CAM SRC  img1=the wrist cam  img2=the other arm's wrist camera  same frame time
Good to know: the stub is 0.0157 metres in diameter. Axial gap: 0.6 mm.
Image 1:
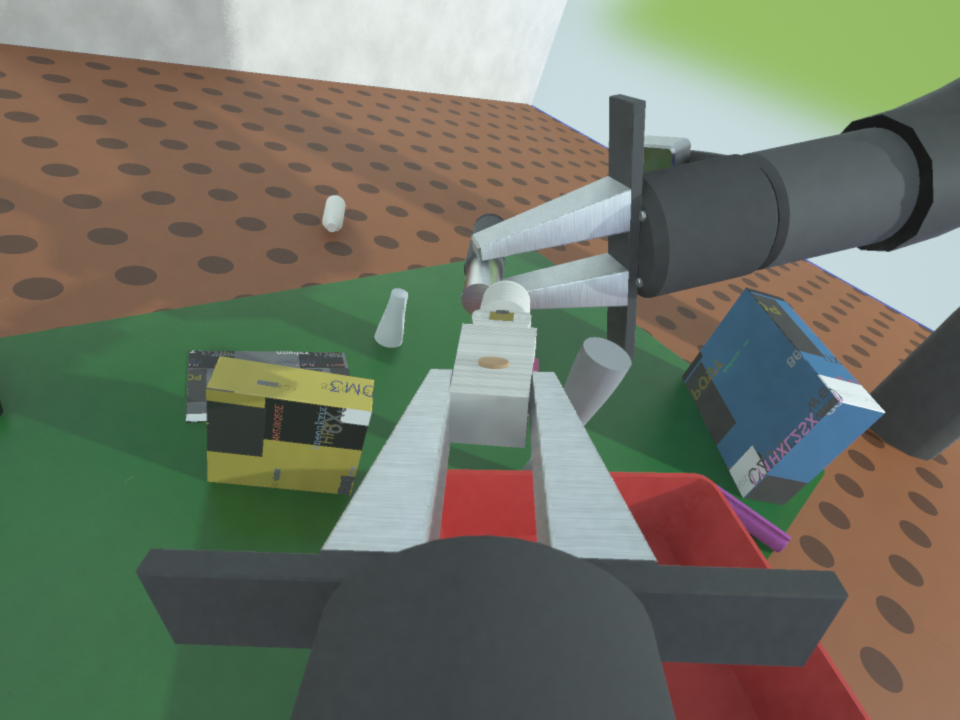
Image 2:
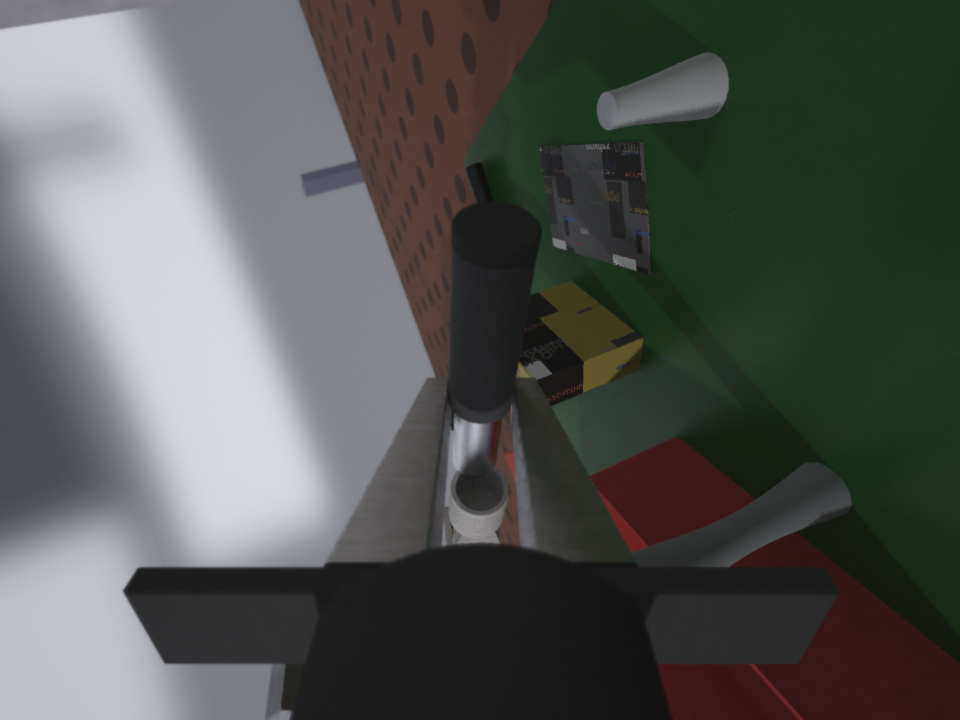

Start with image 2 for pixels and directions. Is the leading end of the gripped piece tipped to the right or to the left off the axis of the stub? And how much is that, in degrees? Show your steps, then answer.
Leading end at [479, 487]
30 mm back along its center line: [474, 522]
If it were straight, that would be at [475, 525]
The difference has a component of 1.6 px to the left
At about 2.56 px/mm, that's 1.6 / 2.56 = 0.6 mm
Its rear end leans asin(0.6 / 30) = 1° that way, so its leading end points to the right
=> right, 1°
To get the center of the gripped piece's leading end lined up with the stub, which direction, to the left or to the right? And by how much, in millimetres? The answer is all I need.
left, 3.0 mm
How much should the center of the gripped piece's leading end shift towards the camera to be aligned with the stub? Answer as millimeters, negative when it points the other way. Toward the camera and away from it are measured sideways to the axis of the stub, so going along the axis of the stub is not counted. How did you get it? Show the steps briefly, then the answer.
Image 2: leading end at [479, 487], stub at [474, 458]
Image 1: leading end at [506, 302], stub at [479, 300]
Let g be the gap along the axis, d the offset away from image 2's camera, and s the offset to the right in image 2
s ≈ 3.0 mm
In image 2 it looks 10.0 mm out along the axis: 0.53 g - 0.85 d + 0.01 s = 10.0
In image 1 it looks -0.8 mm out along the axis: 0.43 g + 0.32 d + 0.85 s = -0.8
Solving: g = 0.6 mm, d = -11.3 mm
=> -11.3
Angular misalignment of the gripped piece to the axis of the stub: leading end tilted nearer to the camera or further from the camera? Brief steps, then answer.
Leading end at [479, 487]
30 mm back along its center line: [474, 522]
If it were straight, that would be at [475, 525]
The difference has a component of 2.7 px further from the camera
At about 2.42 px/mm, that's 2.7 / 2.42 = 1.1 mm
Its rear end leans asin(1.1 / 30) = 2° that way, so its leading end points nearer to the camera
=> nearer
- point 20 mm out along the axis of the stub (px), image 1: [475, 321]
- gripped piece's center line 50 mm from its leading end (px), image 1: [497, 361]
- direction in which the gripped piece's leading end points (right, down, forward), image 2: [0.08, -0.63, -0.77]
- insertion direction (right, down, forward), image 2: [0.06, -0.66, -0.75]
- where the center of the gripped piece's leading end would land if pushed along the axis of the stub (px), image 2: [480, 487]
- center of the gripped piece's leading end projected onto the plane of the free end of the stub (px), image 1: [506, 302]
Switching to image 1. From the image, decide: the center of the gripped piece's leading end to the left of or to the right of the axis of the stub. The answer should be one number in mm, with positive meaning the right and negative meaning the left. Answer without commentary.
11.7
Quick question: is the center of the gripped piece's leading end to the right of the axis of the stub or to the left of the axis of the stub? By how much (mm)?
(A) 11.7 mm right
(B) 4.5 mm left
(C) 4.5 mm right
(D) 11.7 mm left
A
